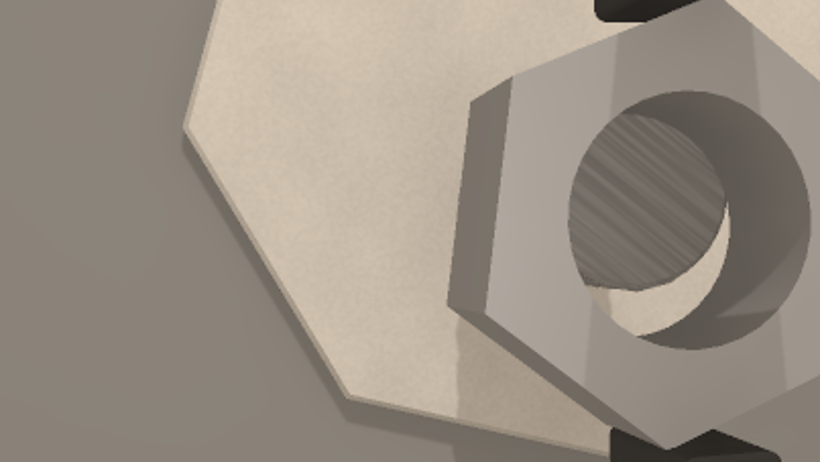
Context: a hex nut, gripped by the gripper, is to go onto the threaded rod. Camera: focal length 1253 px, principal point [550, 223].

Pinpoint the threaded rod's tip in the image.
[635, 188]
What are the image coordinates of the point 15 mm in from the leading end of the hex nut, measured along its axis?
[673, 221]
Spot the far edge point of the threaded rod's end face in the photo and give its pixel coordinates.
[724, 179]
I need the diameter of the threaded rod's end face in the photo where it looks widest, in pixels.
191
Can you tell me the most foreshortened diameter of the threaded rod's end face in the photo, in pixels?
179
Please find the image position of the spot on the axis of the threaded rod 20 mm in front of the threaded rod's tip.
[701, 178]
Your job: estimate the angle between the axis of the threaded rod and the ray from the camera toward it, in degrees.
19
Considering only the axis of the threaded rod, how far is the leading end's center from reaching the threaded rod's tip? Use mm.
1.8 mm
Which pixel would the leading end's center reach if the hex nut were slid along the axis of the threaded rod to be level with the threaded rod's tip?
[620, 225]
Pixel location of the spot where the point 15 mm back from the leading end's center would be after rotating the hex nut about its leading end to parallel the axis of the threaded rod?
[673, 222]
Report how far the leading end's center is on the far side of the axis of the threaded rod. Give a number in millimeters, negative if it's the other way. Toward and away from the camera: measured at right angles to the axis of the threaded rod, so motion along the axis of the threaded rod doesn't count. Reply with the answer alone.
-2.2
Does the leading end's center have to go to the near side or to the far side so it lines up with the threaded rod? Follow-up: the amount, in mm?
2.2 mm to the far side
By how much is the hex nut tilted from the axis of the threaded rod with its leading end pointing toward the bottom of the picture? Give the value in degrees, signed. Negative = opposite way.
1
